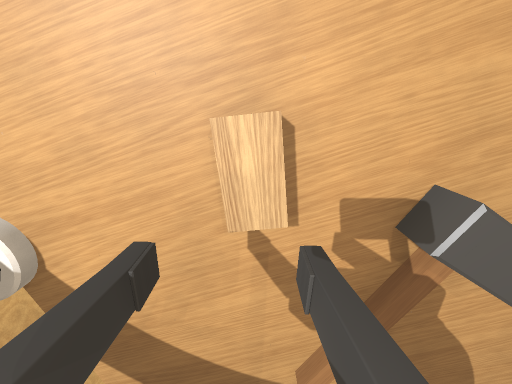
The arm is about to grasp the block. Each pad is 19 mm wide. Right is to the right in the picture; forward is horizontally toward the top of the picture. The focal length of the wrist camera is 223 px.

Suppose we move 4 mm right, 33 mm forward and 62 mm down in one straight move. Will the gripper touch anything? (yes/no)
no
